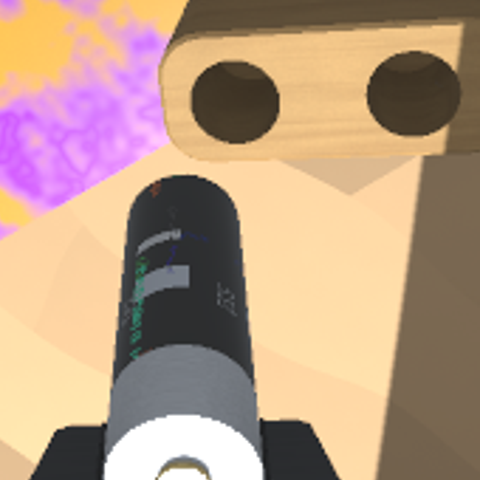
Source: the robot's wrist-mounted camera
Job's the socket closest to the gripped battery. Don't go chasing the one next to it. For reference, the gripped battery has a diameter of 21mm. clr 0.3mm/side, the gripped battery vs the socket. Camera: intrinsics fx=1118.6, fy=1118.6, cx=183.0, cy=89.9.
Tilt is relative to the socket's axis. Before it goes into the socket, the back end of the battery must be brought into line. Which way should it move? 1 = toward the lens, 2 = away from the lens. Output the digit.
2

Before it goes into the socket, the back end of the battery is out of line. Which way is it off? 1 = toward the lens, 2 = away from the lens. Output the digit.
1

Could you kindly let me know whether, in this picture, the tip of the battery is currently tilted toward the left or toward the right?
The tip is tilted toward the left.

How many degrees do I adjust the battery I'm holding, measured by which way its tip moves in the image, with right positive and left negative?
8°

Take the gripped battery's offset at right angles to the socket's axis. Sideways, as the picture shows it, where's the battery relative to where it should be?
Too far left
